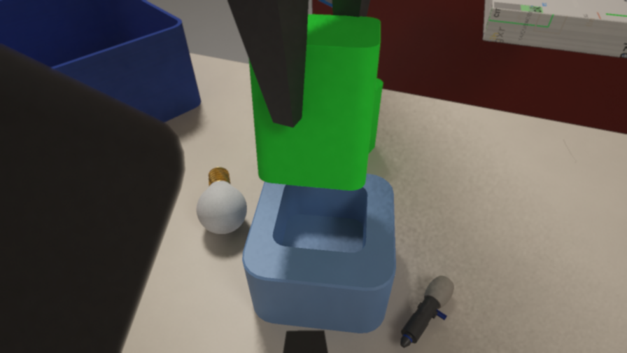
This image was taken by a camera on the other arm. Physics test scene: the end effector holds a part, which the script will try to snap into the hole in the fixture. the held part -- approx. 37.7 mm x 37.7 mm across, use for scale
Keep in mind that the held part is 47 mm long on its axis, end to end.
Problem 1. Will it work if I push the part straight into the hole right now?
No. Swing the part's top 9.8° toward the viewer, pivoting on its leading end. Move the part 2.4 mm to the right and 1.0 mm away from the viewer. Then slide it straight in.
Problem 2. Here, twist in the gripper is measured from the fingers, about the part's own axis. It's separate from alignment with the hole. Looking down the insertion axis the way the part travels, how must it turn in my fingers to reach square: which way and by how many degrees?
Clockwise, 16.9 degrees
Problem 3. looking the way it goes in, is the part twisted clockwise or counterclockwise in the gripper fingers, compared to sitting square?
counterclockwise
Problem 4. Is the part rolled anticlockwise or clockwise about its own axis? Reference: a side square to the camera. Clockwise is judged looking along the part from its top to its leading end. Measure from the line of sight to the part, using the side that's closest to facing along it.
Clockwise
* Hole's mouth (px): [322, 213]
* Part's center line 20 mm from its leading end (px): [317, 109]
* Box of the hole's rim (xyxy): [269, 178, 367, 254]
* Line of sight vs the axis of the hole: 40.8°
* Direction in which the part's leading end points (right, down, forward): [-0.01, 0.83, 0.56]
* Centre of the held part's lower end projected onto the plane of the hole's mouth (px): [316, 214]
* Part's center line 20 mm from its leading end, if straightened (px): [316, 114]
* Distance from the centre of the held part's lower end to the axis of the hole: 2.6 mm
